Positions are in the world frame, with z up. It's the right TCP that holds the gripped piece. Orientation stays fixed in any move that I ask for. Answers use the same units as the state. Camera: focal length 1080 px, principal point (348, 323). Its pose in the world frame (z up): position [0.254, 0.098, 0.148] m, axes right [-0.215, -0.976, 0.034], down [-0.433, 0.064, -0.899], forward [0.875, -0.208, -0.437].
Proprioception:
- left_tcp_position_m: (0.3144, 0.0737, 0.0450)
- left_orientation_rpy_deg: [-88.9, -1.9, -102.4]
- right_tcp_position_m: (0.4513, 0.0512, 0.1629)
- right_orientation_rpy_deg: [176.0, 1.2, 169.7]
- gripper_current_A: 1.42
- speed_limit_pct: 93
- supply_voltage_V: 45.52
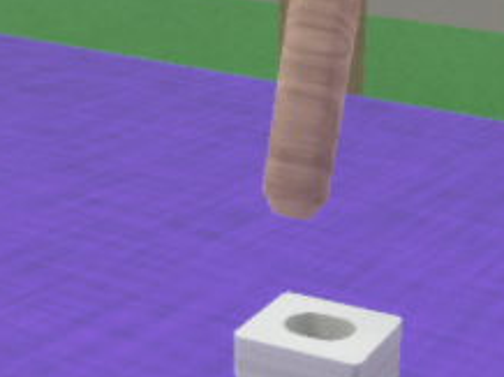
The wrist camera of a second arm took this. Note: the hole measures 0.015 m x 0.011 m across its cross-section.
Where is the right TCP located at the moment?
(0.4513, 0.0512, 0.1629)
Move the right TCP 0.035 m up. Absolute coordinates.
(0.4513, 0.0512, 0.1979)
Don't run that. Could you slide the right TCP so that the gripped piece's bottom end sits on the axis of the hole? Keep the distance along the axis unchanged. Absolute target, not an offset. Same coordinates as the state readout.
(0.4464, 0.0461, 0.1629)
